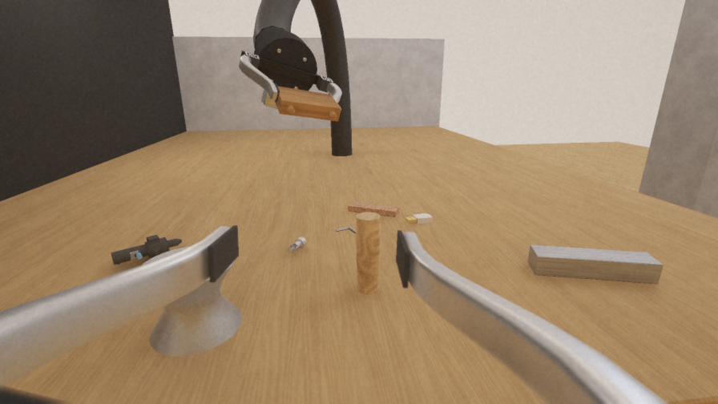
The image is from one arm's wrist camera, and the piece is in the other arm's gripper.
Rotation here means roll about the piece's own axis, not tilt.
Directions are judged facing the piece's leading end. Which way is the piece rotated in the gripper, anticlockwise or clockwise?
Anticlockwise

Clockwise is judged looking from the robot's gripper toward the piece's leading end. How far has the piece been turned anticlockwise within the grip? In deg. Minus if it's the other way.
-7

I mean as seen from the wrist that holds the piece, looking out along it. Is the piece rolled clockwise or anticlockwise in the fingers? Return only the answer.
Clockwise

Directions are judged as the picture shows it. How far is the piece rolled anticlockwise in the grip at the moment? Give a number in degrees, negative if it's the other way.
7
